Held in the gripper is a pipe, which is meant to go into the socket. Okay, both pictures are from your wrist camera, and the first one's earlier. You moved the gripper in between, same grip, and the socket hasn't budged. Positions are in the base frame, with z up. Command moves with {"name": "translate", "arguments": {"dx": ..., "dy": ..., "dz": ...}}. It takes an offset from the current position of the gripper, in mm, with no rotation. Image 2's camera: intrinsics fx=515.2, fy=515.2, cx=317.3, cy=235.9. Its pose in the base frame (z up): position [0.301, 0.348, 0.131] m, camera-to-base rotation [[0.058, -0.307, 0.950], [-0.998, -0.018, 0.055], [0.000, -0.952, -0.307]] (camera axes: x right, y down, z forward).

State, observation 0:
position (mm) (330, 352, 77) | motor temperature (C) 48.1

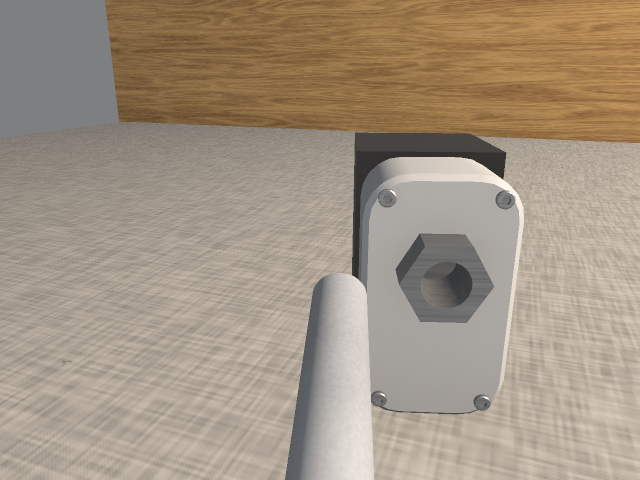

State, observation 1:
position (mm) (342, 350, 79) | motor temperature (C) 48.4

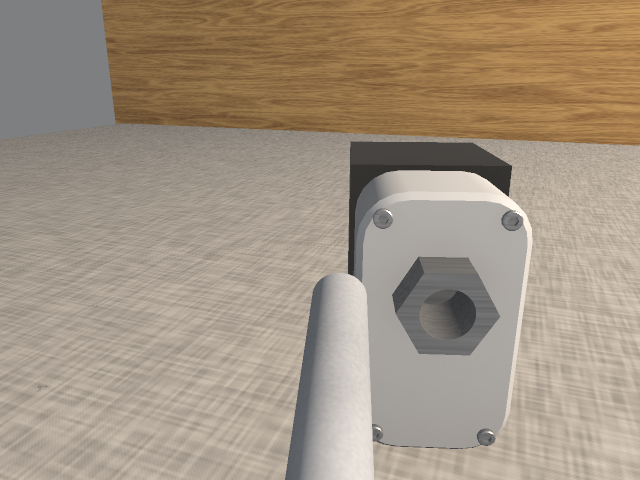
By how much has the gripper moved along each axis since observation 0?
(12, -2, 2)

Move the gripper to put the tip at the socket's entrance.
{"name": "translate", "arguments": {"dx": 1, "dy": -22, "dz": -4}}
